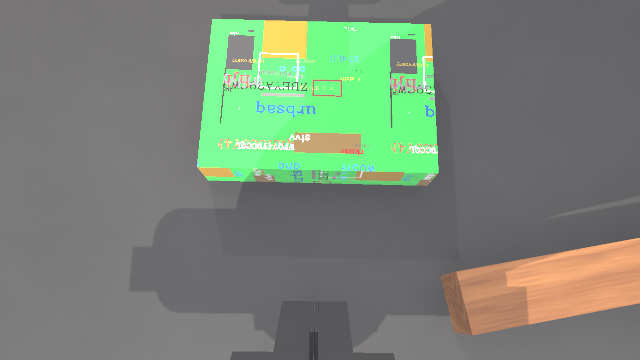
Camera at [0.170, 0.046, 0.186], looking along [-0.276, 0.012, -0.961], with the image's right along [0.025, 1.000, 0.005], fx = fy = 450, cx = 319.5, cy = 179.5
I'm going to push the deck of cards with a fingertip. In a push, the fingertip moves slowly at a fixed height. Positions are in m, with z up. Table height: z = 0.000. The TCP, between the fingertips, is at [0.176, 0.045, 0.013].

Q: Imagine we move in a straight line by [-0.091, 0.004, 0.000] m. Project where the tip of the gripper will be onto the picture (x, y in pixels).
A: [319, 98]

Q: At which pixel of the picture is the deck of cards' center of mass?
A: [319, 102]

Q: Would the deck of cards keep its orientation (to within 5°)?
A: Yes

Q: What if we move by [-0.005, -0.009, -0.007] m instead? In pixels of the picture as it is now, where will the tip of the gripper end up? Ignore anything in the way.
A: [290, 313]
